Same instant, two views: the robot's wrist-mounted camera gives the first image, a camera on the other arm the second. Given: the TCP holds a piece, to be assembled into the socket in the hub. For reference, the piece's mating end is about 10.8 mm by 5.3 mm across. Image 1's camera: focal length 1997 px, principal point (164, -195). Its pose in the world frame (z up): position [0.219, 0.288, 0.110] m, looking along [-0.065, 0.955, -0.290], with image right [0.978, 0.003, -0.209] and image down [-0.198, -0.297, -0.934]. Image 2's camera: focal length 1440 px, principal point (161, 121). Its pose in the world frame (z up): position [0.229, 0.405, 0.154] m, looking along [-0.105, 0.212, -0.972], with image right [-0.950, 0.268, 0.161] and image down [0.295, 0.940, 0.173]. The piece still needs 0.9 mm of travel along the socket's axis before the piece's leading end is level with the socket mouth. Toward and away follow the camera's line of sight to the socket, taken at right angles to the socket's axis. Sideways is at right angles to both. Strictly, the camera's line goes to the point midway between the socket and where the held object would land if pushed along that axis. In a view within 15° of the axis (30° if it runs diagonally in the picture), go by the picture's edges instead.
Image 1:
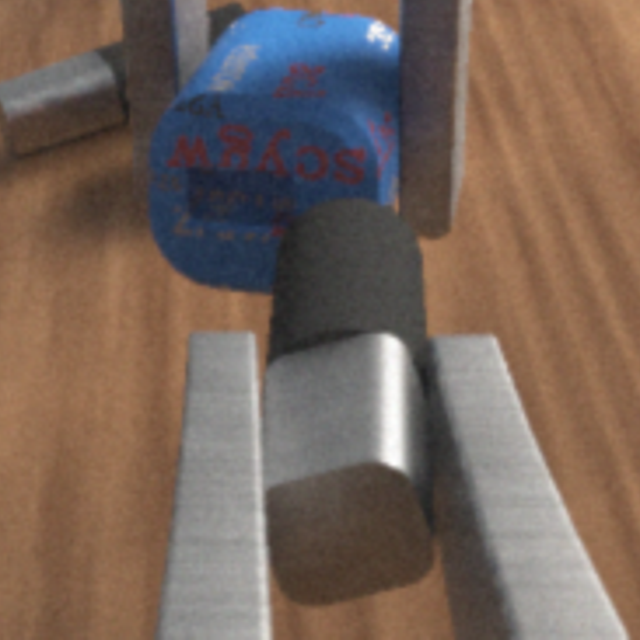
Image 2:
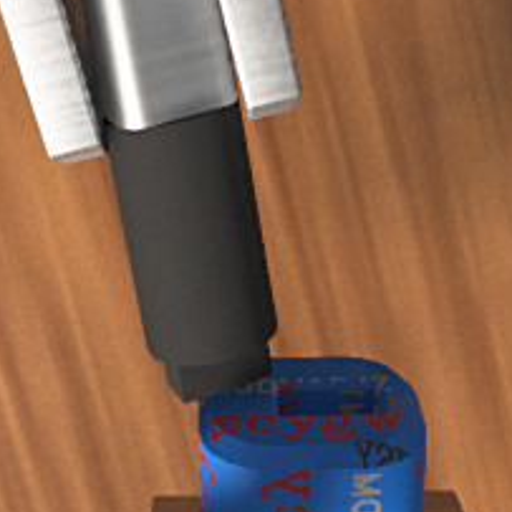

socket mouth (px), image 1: (239, 200)
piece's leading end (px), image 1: (349, 238)
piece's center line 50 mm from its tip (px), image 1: (344, 526)
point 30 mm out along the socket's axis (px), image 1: (169, 326)
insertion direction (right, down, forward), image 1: [0.24, -0.18, 0.95]
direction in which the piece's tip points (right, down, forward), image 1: [0.10, -0.23, 0.97]
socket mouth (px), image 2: (328, 398)
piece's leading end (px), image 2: (220, 381)
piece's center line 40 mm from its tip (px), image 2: (155, 28)
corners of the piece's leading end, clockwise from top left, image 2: (169, 386), (255, 358), (272, 376), (184, 404)
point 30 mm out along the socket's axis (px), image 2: (330, 136)
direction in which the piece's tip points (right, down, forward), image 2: [0.18, 0.94, 0.28]
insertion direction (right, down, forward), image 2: [0.03, 0.94, 0.33]
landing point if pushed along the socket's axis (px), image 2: (220, 388)
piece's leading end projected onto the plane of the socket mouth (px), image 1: (350, 234)
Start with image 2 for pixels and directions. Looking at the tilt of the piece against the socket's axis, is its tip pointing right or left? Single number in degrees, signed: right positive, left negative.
9
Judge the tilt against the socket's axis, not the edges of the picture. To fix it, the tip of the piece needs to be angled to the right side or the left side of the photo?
It needs to be angled to the left side.
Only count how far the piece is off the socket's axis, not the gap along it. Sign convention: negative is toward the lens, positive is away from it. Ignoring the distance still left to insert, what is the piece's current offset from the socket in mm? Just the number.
1.9
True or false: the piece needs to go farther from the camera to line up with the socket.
False
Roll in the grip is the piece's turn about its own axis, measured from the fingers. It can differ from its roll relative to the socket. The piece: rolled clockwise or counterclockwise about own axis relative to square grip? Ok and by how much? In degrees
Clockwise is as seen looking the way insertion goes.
counterclockwise, 19 degrees
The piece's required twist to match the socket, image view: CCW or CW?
CW
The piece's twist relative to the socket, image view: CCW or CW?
CCW
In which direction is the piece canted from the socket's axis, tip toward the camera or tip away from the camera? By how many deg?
toward, 2 degrees
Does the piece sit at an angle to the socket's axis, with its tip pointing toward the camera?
yes
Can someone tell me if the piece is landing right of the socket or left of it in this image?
It's landing left of it.
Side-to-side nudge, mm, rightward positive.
11.7 mm
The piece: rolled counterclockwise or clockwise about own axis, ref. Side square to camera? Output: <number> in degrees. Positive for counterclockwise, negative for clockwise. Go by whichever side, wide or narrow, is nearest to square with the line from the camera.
15
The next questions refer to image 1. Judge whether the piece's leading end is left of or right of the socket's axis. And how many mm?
right, 11.6 mm
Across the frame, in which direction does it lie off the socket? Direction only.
right
